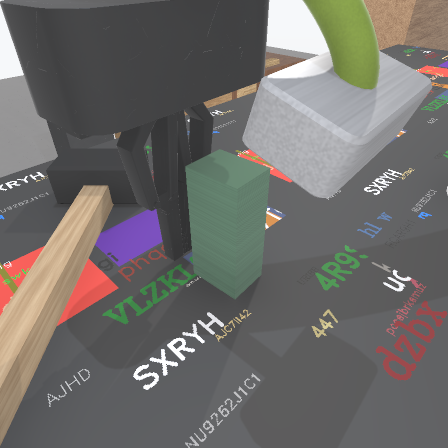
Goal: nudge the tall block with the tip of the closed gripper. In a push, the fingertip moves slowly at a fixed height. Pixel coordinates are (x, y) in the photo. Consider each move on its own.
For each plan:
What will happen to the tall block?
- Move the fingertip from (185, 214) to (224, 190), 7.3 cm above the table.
It starts to tip over.
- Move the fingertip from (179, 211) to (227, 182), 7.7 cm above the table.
It starts to tip over.
